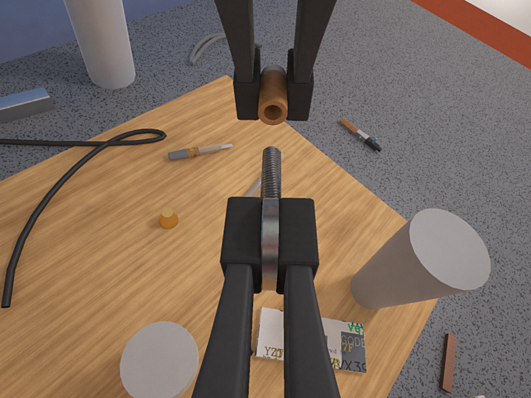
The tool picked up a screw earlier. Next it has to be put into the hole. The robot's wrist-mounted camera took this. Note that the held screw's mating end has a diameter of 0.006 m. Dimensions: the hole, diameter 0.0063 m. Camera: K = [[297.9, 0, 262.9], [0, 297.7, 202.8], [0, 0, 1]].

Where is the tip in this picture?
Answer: [271, 152]
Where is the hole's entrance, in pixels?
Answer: [272, 113]
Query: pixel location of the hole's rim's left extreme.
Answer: [263, 113]
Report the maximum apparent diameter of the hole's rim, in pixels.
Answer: 18 px
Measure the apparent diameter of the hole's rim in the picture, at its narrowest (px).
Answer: 15 px
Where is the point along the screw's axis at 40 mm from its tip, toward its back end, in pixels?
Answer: [269, 272]
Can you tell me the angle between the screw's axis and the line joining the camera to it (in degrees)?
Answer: 44°
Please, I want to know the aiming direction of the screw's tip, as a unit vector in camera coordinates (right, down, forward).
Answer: [0.03, -0.81, 0.59]
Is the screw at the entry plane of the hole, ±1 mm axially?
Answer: No
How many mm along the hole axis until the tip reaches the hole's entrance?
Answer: 17.8 mm
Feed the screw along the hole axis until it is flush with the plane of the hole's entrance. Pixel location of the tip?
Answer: [272, 116]
